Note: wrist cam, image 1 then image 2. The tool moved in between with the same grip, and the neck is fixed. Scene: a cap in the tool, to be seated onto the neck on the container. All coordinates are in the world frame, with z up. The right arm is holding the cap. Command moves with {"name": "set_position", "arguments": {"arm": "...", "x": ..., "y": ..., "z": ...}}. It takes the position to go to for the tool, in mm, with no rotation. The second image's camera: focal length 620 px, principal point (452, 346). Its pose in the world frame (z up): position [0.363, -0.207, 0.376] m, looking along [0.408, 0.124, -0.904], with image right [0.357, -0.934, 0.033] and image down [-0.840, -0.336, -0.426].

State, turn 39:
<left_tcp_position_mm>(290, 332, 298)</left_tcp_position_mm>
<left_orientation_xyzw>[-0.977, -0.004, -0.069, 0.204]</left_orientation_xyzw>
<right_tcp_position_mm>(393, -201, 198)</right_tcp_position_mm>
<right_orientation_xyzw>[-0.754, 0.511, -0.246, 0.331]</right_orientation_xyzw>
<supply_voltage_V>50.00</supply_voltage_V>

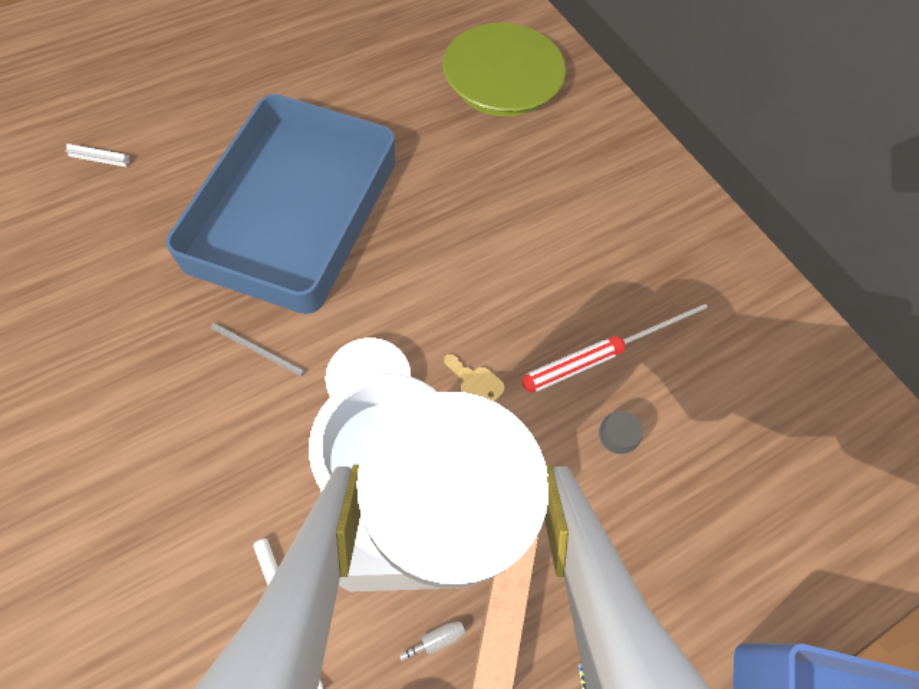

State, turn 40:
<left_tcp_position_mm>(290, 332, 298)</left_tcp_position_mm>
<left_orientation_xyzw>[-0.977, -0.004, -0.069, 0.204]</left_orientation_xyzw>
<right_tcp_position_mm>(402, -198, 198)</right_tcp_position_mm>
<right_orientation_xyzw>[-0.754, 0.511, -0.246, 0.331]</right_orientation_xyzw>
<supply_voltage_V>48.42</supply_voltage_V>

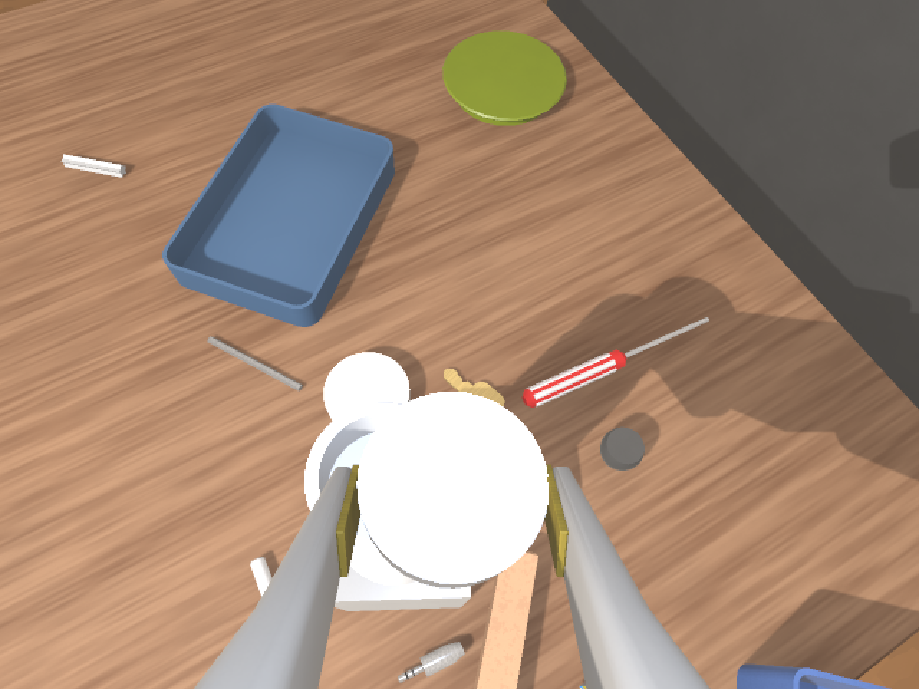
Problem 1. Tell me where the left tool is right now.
(290, 332, 298)
